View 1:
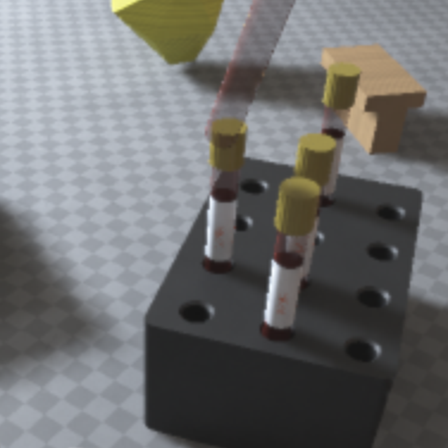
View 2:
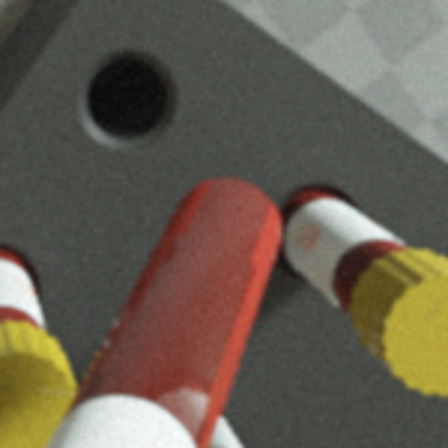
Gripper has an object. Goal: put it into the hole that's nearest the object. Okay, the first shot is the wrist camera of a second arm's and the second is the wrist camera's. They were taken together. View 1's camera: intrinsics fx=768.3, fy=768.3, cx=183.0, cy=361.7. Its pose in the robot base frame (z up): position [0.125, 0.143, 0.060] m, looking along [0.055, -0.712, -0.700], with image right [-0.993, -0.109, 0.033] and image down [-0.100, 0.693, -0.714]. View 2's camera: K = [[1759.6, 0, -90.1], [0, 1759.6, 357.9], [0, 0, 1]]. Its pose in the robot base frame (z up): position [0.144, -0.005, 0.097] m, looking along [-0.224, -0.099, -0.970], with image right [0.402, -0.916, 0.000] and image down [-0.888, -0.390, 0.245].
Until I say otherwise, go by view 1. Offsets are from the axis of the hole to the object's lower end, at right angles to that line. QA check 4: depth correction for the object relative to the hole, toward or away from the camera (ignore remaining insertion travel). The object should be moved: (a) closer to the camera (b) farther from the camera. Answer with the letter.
a
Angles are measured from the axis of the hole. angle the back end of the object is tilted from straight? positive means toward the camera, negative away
+13°
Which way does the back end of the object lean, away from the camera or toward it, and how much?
Toward the camera, 13 degrees.
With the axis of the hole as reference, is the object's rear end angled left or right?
Right
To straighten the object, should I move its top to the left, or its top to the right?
Top to the left
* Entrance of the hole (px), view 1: [196, 311]
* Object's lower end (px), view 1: [219, 137]
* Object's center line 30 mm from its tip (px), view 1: [259, 37]
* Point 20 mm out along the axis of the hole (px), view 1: [199, 258]
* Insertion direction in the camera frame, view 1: [-0.03, 0.71, 0.70]
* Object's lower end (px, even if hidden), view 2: [227, 226]
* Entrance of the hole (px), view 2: [127, 100]
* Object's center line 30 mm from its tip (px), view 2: [161, 376]
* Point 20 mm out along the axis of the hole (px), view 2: [152, 121]
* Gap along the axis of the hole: 56.4 mm
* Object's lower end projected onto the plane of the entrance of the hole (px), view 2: [135, 135]
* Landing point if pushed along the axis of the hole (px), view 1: [207, 307]
